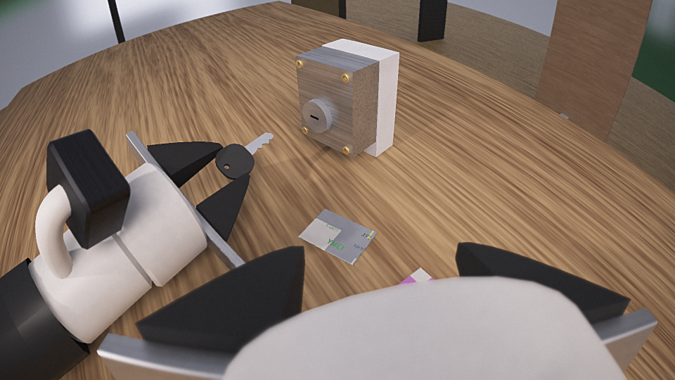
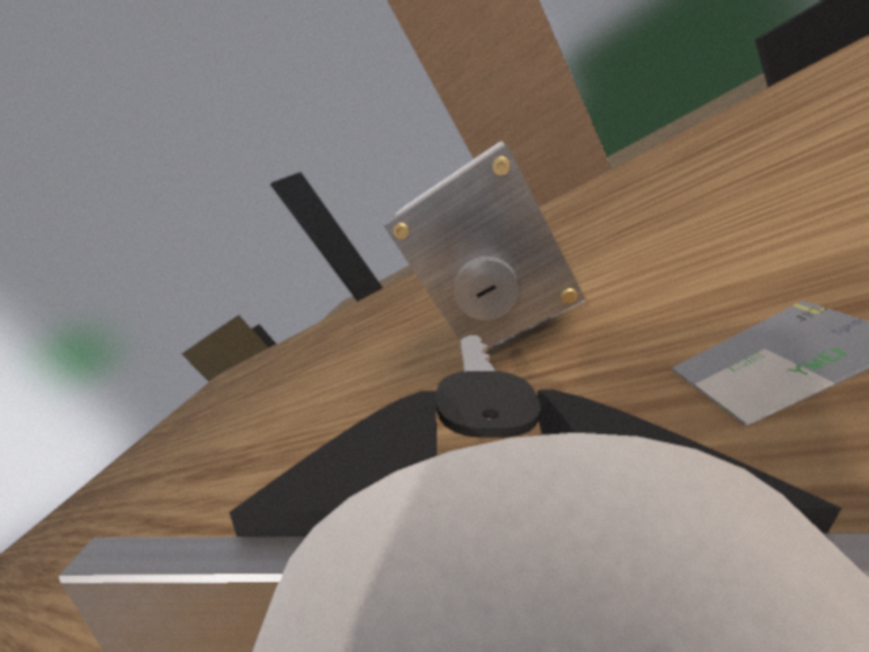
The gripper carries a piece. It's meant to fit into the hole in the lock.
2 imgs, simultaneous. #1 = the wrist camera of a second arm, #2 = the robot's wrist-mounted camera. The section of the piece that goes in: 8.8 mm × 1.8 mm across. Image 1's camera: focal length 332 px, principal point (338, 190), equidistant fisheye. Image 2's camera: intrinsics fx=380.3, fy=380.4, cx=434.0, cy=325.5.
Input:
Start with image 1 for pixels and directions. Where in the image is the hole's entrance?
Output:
(314, 117)
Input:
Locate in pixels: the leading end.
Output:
(272, 135)
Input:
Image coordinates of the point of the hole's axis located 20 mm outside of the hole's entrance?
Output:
(295, 127)
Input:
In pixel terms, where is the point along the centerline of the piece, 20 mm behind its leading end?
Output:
(252, 148)
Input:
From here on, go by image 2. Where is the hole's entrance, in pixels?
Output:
(486, 291)
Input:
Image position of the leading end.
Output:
(473, 338)
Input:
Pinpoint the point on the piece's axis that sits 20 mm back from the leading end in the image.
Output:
(479, 366)
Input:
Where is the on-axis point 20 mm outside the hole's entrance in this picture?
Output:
(487, 309)
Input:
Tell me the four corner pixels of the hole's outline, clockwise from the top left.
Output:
(475, 294), (494, 284), (496, 288), (477, 298)
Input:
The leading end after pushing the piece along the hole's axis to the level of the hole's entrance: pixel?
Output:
(474, 297)
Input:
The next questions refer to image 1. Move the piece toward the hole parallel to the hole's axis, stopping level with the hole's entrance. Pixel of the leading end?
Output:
(309, 115)
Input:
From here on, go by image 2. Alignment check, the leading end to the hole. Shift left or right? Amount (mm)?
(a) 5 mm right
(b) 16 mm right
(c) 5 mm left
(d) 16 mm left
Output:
a
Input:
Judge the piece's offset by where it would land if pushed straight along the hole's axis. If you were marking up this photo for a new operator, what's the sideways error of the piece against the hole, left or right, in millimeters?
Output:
Left, 5 mm
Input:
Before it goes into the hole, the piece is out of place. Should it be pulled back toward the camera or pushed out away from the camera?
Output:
Pulled back
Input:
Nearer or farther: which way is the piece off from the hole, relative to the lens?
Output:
Farther
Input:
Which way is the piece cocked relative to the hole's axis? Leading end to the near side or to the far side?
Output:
Far side
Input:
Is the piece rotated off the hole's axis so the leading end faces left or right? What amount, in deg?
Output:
6° left
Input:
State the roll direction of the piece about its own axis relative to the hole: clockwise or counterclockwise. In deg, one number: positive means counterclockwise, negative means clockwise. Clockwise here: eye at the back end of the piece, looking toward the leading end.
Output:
-32
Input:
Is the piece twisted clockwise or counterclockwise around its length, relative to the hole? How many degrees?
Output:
32° clockwise
